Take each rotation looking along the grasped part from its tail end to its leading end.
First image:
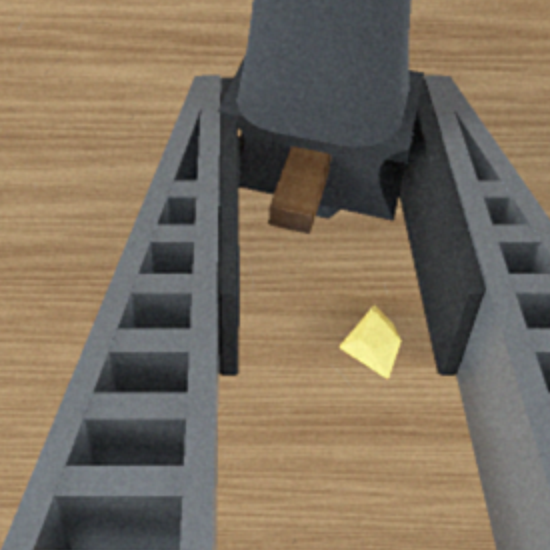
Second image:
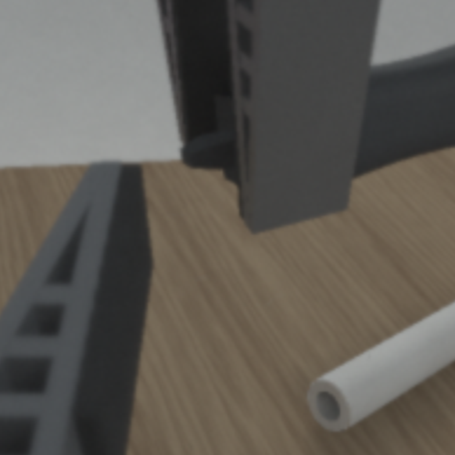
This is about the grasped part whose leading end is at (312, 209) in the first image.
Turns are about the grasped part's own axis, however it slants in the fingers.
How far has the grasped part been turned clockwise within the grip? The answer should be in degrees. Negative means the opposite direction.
+17

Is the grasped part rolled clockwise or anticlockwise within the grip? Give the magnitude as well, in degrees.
Clockwise, 17°
